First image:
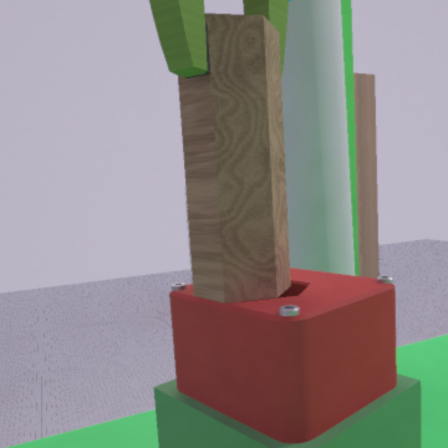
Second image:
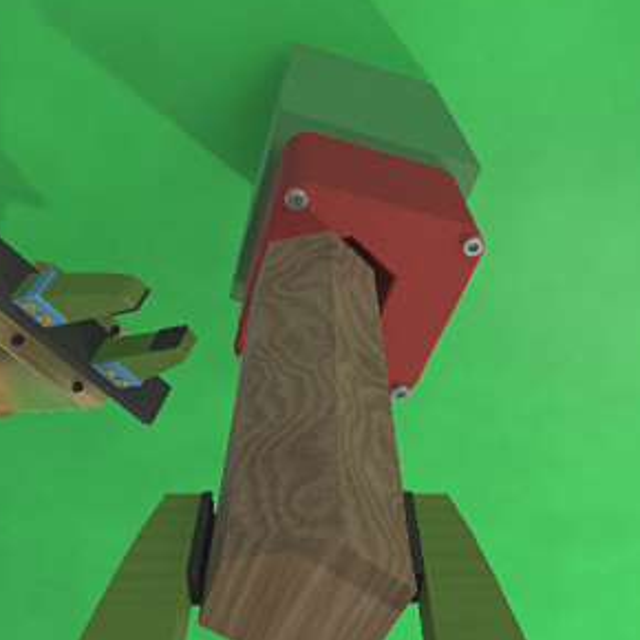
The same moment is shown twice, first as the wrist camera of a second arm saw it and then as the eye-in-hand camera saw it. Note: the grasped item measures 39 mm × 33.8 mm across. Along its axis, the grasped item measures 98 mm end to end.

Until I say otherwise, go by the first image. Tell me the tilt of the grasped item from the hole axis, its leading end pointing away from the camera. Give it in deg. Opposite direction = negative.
0
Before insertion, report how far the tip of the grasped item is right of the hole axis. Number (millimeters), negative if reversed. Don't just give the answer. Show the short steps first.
Leading end at (243, 290), hole at (259, 288)
Gap along the axis ≈ 0.1 mm
Pushed straight in, it lands at (243, 291)
Its miss has a component of 16.5 px left
Scale that way ≈ 2.5 px/mm
Offset = 16.5 / 2.5 = 6.6 mm
Answer: -6.6
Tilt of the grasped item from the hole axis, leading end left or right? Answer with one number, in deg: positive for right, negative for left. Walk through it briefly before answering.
Leading end at (243, 290)
50 mm back along its center line: (235, 163)
If it were straight, that would be at (235, 163)
The difference has a component of 0.0 px right
At about 2.61 px/mm, that's 0.0 / 2.61 = 0.0 mm
Its rear end leans asin(0.0 / 50) = 0° that way
Answer: 0
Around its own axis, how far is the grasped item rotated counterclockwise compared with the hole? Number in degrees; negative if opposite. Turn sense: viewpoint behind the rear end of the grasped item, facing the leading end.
-1
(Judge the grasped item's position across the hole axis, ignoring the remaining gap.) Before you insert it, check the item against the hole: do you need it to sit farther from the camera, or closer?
Farther
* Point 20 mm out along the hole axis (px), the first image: (257, 239)
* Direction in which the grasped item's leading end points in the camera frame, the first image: [0.05, 0.99, 0.13]
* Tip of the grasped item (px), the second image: (312, 280)
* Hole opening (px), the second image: (331, 290)
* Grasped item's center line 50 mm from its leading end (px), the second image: (310, 398)
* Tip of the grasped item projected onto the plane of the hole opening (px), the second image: (312, 280)
